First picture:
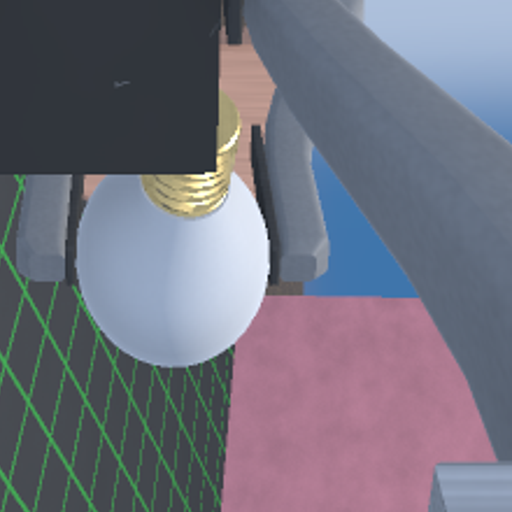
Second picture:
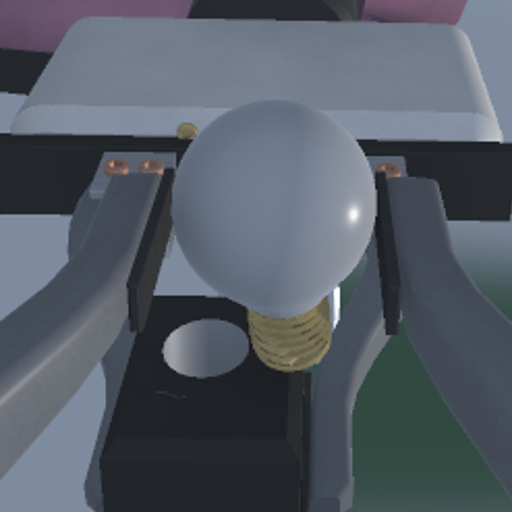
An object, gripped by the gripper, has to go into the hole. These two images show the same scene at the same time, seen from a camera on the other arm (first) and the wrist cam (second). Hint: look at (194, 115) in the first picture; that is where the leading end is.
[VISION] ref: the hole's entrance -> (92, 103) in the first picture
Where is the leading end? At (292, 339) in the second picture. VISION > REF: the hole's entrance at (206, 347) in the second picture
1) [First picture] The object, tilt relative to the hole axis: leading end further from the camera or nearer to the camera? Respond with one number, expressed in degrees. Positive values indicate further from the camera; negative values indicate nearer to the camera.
-13
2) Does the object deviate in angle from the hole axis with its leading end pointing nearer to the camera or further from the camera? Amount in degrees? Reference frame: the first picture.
Nearer, 13°
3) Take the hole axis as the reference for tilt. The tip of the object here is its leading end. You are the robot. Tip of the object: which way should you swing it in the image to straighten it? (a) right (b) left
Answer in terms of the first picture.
b
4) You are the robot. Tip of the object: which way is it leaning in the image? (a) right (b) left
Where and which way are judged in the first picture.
a
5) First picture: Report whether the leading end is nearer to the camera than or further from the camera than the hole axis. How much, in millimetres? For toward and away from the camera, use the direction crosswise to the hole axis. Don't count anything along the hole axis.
Further, 0.6 mm
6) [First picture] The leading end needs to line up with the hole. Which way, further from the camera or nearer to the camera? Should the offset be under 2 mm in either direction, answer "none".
none
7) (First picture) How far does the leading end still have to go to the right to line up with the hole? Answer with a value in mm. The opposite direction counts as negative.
-12.8
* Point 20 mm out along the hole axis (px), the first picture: (94, 236)
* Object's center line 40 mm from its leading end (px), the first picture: (163, 305)
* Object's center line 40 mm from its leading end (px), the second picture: (264, 126)
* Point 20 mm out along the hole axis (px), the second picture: (202, 231)
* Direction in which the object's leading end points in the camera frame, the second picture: [0.06, 0.83, 0.55]
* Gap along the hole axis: 2.1 mm
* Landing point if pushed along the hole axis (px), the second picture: (292, 350)
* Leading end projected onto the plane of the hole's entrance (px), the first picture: (195, 101)
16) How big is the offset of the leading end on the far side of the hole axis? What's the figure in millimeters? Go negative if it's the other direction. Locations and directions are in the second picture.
-1.6
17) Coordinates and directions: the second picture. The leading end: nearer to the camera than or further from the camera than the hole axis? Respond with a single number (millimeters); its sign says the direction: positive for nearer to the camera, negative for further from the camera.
1.6
